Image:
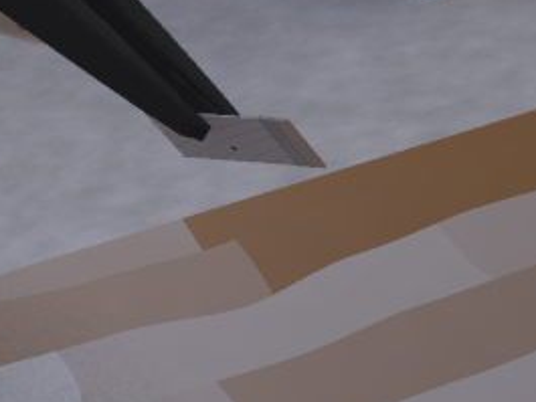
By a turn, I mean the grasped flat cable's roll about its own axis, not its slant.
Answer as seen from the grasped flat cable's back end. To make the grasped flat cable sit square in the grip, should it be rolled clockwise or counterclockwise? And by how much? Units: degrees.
Clockwise, 25°

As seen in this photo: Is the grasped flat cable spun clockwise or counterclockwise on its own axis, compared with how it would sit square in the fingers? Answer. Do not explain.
Clockwise

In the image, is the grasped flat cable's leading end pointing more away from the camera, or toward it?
Toward
